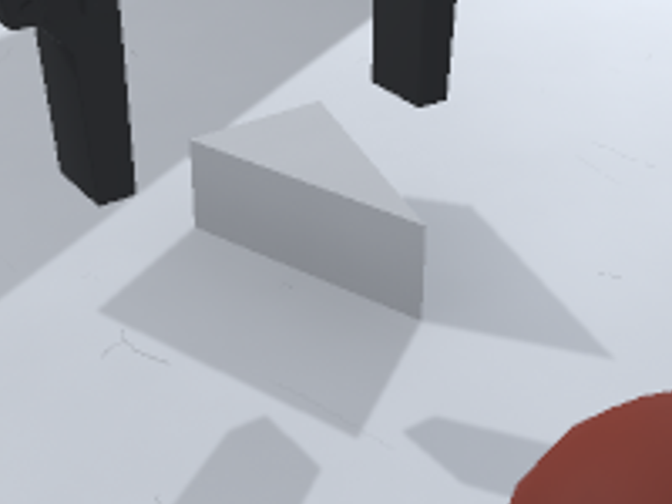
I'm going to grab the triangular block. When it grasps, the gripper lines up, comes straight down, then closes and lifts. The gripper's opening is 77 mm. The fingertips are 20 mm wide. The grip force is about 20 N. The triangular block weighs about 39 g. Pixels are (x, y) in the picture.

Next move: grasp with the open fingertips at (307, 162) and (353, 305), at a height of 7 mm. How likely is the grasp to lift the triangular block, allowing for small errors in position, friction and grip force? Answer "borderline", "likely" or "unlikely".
borderline
